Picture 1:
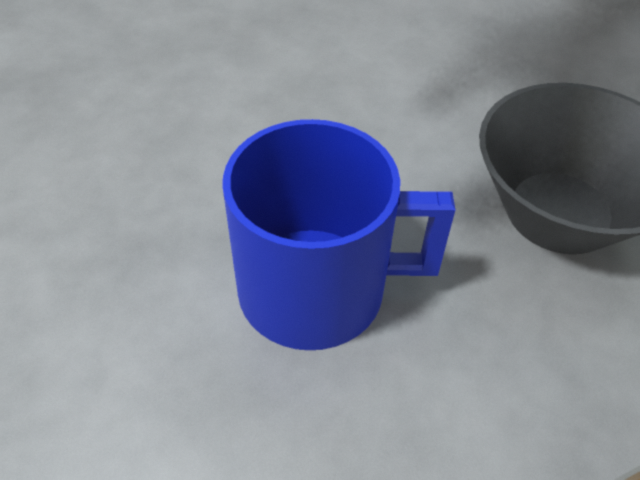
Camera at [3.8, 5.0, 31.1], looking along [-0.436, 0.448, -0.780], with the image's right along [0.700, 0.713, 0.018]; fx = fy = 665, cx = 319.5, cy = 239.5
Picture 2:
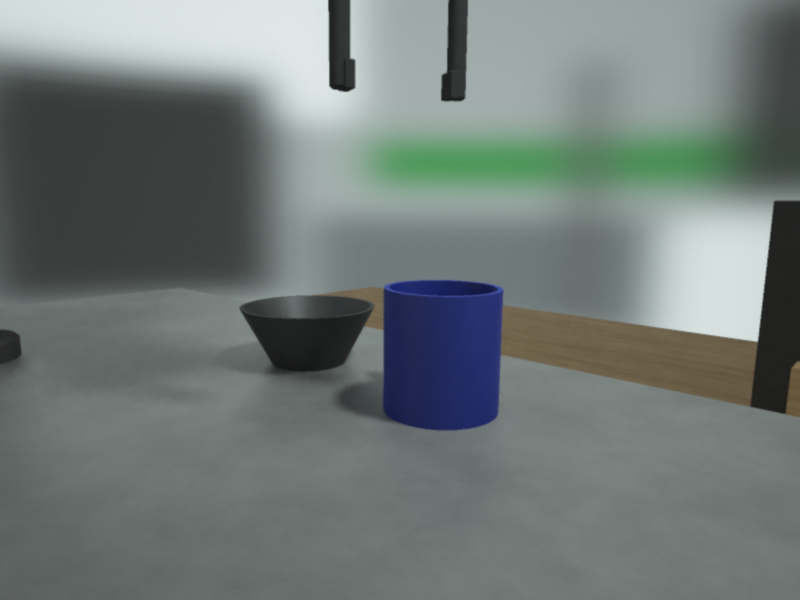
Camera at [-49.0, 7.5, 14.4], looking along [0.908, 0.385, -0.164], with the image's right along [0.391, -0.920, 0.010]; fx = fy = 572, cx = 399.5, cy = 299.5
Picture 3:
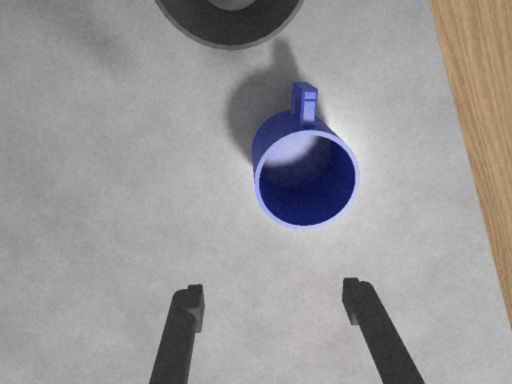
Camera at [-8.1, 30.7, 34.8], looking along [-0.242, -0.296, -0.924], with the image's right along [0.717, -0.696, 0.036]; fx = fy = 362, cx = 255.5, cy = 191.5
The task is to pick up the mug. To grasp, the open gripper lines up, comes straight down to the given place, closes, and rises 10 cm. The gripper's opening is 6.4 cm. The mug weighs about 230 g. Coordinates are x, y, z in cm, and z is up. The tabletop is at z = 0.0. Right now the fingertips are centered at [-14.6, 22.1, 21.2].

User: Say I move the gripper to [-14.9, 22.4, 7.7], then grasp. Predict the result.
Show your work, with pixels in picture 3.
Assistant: Open fingertips: [215, 187] and [294, 184]
Their height above the table: 7.7 cm
Way in: clear.
The fingers overlap it by 1.1 cm from their tips.
Width at the pads: 0.4 cm
Once gripped, the pads press on it about 5° from head-on.
Weight: about 230 g
Center of mass: [298, 156], 4.1 cm horizontally from the middle of where it's gripped
The pads can hold that.
Answer: It's held firmly, and lifts cleanly.

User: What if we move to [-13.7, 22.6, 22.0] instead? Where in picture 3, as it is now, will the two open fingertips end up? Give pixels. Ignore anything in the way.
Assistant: [208, 287] and [356, 281]

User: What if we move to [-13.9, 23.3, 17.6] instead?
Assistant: [203, 231] and [321, 226]

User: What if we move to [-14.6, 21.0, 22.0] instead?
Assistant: [220, 320] and [362, 314]

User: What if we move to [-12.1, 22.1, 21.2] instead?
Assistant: [243, 263] and [386, 257]

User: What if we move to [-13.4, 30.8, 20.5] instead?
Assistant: [65, 142] and [226, 136]

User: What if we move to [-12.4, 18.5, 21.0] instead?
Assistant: [291, 310] and [423, 304]

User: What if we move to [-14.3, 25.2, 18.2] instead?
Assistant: [169, 218] and [294, 213]

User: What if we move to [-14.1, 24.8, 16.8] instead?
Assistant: [182, 210] and [299, 205]
